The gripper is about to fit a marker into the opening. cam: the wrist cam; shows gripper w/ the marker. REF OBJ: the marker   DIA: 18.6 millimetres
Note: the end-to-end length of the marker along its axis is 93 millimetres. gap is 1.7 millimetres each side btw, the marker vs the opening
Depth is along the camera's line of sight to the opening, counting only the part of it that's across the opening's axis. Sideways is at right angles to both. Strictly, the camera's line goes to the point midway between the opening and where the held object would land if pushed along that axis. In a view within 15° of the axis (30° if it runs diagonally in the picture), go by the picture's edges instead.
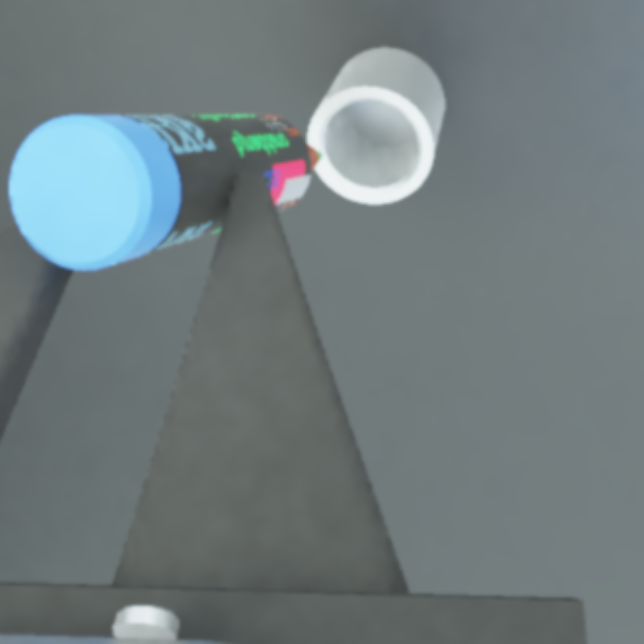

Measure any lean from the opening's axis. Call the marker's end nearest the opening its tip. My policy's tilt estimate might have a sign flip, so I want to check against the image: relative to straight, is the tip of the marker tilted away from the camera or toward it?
The tip is tilted away from the camera.
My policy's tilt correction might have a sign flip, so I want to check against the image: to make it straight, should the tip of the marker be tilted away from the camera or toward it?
The tip should be tilted toward the camera.
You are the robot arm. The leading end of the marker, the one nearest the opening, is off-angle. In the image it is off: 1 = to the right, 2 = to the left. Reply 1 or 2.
1
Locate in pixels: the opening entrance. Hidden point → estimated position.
(370, 147)
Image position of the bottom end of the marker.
(318, 155)
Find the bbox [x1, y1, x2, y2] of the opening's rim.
[322, 101, 417, 190]
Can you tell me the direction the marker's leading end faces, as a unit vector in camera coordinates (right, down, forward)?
[0.17, -0.11, 0.98]
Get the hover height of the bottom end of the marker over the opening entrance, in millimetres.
7.0 mm
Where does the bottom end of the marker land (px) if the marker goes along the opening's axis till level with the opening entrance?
(325, 143)
